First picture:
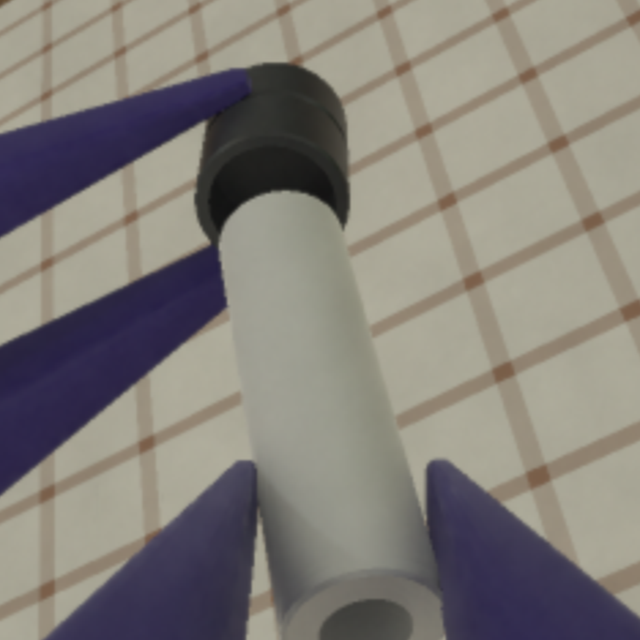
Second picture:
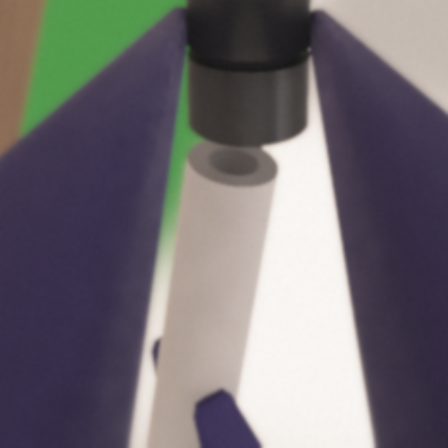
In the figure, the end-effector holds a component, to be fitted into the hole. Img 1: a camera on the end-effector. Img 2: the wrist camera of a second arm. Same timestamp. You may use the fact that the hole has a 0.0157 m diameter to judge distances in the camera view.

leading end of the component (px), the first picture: (281, 244)
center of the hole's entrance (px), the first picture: (272, 204)
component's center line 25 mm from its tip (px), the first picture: (309, 374)
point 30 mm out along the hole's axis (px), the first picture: (264, 334)
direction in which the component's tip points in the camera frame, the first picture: [-0.16, -0.63, 0.76]
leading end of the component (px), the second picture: (233, 161)
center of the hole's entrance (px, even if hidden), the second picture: (248, 123)
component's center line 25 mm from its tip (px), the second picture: (212, 292)
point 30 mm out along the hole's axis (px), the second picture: (247, 293)
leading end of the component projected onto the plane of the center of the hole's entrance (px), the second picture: (233, 123)
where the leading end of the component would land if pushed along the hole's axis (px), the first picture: (282, 219)

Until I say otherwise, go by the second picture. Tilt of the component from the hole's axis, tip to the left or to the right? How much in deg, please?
8.3 deg right

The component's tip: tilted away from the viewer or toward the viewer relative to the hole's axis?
toward

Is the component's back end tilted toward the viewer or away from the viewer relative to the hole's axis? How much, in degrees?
4.8 deg away

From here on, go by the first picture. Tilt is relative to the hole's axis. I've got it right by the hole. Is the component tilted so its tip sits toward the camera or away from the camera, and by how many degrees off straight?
Tip toward the camera, 4.6°
